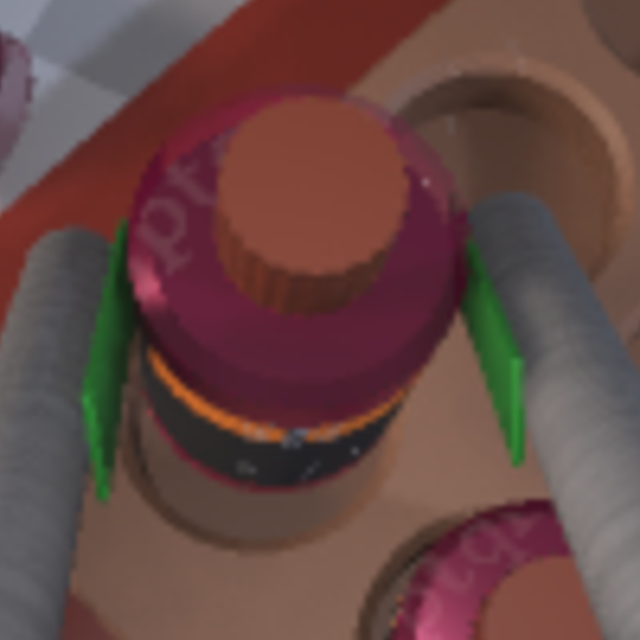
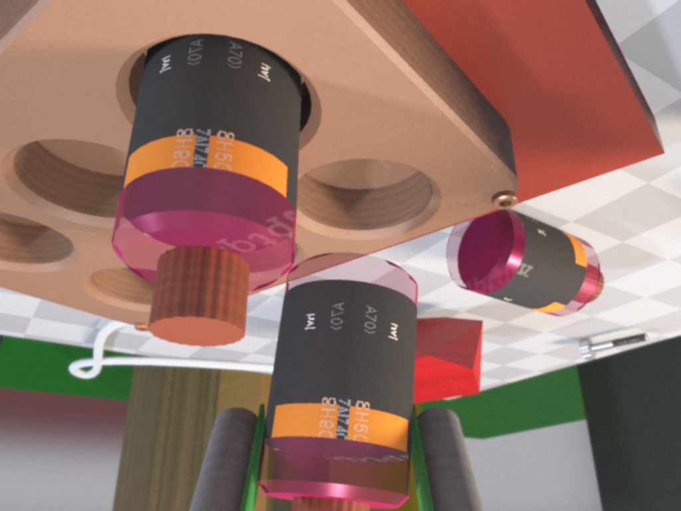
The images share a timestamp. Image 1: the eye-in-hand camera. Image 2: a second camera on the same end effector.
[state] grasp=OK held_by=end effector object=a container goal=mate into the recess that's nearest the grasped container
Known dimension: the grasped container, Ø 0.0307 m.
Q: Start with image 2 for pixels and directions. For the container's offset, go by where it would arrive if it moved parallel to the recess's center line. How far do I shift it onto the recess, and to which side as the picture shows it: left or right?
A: 3 mm to the right
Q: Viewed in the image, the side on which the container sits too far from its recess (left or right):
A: Left
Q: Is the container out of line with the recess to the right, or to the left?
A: left
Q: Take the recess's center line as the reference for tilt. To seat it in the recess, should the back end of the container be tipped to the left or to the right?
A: right
